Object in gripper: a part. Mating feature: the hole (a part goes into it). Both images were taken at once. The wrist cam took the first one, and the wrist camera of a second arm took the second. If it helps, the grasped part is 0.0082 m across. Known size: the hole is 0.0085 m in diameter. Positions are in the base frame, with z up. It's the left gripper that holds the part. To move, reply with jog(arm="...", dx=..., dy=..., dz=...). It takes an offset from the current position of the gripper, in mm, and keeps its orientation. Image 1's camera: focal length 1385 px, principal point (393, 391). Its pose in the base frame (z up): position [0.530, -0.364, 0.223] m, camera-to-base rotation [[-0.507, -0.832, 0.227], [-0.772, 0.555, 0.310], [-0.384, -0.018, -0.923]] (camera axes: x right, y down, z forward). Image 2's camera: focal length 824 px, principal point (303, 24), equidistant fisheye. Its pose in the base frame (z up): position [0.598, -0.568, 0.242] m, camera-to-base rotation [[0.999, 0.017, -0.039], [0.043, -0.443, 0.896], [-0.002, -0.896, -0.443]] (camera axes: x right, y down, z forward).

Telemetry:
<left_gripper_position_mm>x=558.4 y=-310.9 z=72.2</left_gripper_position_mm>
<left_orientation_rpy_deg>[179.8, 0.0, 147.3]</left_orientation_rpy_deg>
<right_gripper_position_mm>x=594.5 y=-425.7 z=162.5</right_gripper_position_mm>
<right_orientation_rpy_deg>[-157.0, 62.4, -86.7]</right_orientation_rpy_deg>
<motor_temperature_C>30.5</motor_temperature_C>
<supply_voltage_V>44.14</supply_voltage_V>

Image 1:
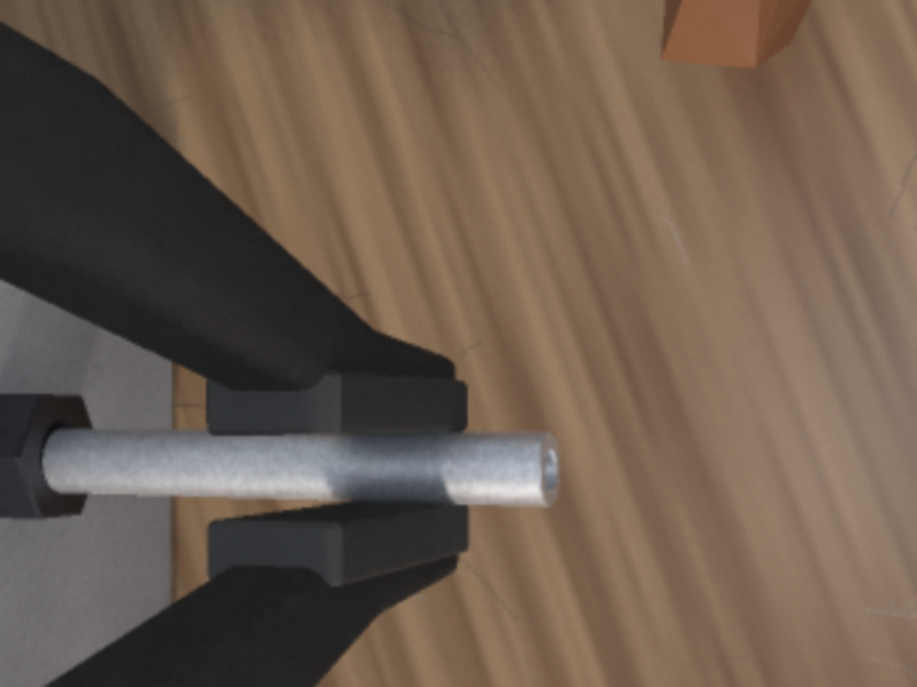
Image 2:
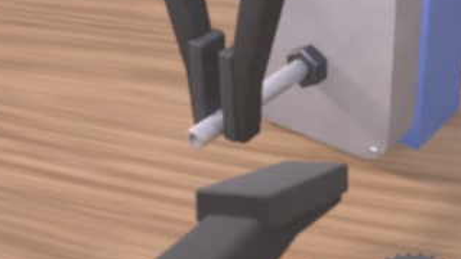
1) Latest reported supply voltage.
44.14 V
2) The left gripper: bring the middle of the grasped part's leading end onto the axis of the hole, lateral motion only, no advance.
jog(arm="left", dx=0.5, dy=-0.3, dz=-0.3)
